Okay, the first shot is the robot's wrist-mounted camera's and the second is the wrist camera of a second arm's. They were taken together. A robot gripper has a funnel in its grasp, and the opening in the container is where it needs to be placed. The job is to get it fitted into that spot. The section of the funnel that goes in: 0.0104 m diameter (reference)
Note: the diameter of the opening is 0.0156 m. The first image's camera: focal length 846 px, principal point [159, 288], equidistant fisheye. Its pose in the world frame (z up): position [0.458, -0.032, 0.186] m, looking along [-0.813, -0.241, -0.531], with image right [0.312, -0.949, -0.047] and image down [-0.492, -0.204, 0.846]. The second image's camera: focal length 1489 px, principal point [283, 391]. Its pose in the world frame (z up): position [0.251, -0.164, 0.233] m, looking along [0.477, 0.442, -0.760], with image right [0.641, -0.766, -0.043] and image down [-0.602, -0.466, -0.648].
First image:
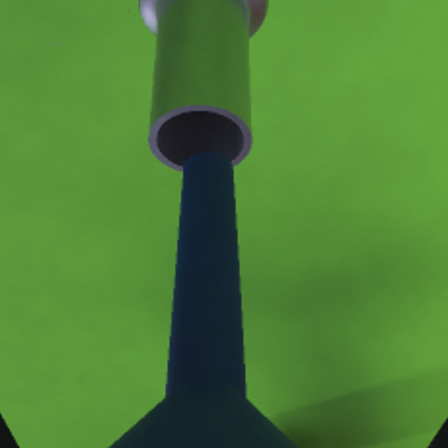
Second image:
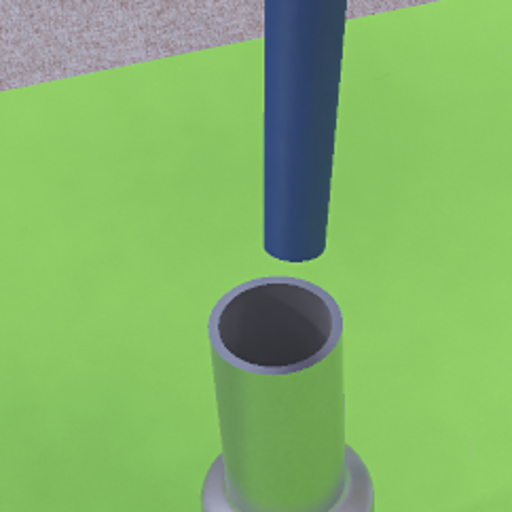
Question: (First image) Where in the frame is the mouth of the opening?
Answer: [200, 141]
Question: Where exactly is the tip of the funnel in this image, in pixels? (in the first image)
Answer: [208, 171]
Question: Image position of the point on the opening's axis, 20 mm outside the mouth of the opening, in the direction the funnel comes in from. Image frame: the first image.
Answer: [197, 232]
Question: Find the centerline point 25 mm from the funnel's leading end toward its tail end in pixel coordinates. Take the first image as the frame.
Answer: [207, 277]
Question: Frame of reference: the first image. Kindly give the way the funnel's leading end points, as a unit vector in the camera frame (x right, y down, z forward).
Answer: [0.05, -0.71, 0.70]
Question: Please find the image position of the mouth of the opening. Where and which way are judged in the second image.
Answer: [275, 324]
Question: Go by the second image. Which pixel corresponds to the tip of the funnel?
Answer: [294, 245]
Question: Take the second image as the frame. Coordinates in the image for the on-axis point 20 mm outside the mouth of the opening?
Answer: [267, 215]
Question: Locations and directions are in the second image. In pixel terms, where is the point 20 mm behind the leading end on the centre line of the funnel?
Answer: [300, 108]
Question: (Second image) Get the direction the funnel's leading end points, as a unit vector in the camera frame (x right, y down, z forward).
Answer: [-0.04, 0.79, 0.62]
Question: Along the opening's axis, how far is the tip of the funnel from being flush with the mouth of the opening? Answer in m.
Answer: 0.0109 m
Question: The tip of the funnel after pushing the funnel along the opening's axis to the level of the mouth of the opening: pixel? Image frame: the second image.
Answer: [297, 302]
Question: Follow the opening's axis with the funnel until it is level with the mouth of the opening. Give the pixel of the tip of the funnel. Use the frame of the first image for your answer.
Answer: [209, 123]
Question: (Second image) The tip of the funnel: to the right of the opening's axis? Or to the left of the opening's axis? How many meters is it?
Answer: 0.0032 m right
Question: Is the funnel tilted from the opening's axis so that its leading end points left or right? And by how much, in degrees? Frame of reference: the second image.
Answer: 5° left
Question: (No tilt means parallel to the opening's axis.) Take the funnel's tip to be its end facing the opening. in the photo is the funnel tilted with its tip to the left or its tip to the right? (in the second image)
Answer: left
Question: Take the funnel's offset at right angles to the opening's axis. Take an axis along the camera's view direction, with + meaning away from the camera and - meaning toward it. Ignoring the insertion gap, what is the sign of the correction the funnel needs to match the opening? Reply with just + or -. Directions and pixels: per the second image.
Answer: -
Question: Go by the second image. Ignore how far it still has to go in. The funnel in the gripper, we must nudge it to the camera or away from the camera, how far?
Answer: To the camera, 3.8 mm.
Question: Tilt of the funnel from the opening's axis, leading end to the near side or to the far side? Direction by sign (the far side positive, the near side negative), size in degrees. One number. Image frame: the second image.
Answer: -11
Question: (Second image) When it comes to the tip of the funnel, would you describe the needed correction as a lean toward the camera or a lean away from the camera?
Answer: Away
